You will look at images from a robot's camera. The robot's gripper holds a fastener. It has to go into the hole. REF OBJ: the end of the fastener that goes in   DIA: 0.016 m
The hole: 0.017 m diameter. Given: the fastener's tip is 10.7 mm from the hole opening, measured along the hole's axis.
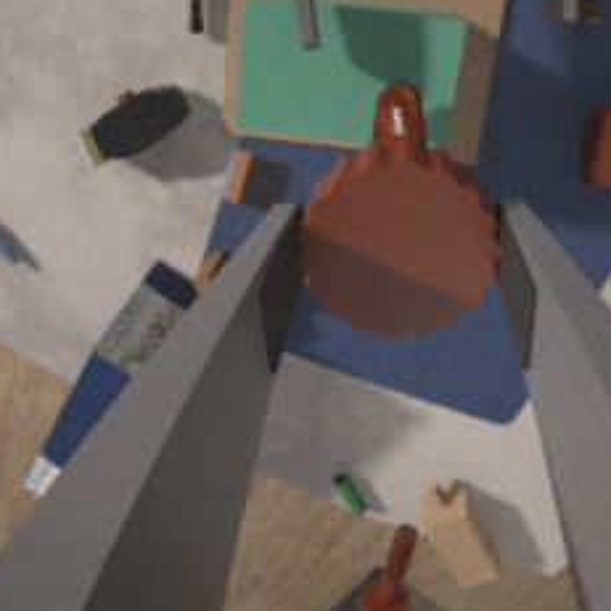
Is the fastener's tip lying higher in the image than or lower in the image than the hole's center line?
higher

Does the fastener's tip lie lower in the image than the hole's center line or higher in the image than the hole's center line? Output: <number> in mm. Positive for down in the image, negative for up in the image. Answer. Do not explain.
-2.2

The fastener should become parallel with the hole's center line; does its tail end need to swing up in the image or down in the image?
up

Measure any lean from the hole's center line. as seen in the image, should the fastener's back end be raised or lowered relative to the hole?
it should be raised.

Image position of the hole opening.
(400, 105)

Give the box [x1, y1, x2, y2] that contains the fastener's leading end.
[377, 85, 421, 126]

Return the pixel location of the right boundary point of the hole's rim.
(424, 105)

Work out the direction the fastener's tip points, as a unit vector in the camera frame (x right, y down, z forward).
[0.01, -0.48, 0.88]

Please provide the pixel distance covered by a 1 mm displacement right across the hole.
2.8

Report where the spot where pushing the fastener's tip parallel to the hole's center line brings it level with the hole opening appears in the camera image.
(399, 99)
